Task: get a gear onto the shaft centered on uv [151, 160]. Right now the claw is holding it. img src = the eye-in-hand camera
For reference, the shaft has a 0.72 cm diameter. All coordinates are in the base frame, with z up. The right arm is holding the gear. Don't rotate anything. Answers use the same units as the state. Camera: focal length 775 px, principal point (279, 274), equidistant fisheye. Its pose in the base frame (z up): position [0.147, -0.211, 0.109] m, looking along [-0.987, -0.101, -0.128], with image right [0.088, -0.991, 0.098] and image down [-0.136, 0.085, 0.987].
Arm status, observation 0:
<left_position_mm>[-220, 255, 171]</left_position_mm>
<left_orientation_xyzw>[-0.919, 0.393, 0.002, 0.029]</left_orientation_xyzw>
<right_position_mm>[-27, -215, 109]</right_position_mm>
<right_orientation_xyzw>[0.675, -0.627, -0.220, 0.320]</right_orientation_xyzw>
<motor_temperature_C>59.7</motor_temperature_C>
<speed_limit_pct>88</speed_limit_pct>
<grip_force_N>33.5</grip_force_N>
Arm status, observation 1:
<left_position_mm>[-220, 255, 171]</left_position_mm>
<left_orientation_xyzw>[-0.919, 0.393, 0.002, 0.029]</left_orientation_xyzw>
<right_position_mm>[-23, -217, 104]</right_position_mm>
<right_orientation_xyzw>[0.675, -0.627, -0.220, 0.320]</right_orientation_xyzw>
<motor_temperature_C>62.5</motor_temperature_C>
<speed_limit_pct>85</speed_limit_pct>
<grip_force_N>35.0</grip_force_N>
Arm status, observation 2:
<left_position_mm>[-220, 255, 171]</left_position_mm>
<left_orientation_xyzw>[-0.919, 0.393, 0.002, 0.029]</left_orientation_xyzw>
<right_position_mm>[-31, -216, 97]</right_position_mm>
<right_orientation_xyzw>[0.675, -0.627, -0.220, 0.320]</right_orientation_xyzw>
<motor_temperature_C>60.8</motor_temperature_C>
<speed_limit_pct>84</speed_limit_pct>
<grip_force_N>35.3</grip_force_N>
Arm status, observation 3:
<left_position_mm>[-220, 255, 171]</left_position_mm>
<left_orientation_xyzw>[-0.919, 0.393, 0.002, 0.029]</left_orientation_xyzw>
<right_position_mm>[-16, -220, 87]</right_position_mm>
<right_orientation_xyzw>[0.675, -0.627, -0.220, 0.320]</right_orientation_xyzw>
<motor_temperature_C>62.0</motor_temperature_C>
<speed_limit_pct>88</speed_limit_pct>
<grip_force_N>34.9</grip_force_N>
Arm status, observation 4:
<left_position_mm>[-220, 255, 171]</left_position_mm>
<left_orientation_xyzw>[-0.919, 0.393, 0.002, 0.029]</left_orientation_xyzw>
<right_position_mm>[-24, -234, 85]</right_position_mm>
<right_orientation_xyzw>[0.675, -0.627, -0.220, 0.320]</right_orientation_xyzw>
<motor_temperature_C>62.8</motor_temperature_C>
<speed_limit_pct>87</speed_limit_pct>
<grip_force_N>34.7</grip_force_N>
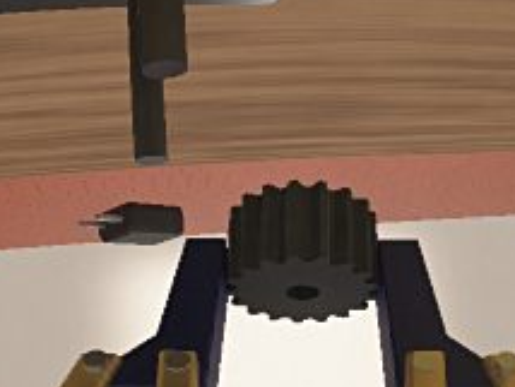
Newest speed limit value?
87%

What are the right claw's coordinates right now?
[-24, -234, 85]
